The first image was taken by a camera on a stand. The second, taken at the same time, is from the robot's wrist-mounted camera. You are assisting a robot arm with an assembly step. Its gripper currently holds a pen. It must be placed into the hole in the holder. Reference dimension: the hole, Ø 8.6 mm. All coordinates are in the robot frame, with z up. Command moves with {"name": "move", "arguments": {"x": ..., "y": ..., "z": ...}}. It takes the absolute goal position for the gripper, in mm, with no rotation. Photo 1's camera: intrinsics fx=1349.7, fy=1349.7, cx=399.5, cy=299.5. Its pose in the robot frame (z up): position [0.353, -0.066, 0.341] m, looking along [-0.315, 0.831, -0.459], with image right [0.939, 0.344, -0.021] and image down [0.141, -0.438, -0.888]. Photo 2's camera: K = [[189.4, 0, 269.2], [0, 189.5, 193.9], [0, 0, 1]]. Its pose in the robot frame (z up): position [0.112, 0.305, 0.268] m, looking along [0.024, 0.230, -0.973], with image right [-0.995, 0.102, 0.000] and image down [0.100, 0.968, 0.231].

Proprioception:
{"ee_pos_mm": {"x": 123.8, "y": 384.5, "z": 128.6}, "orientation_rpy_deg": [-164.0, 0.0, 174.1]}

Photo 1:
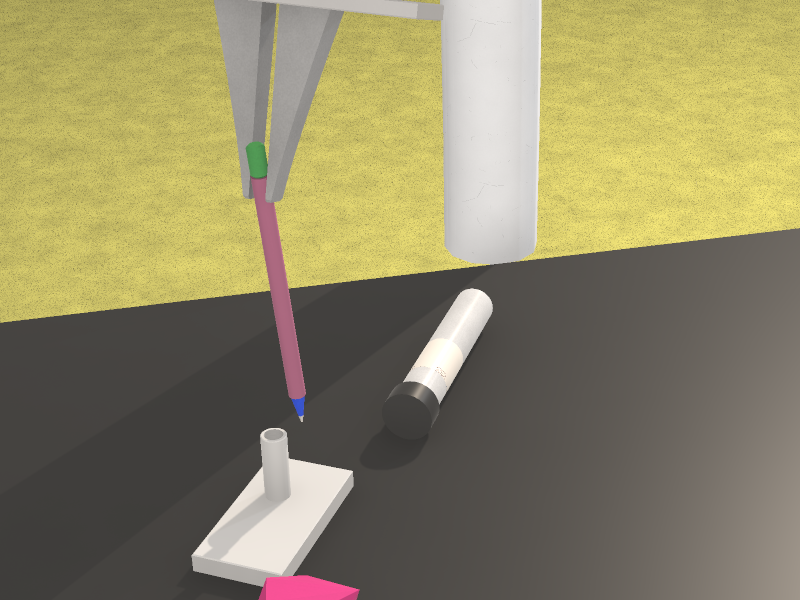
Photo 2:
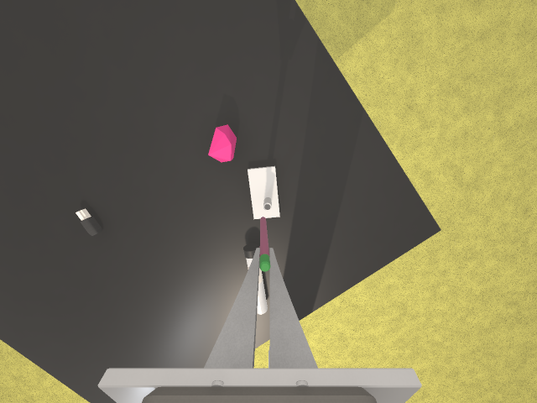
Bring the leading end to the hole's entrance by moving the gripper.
{"name": "move", "arguments": {"x": 116.0, "y": 371.2, "z": 128.4}}
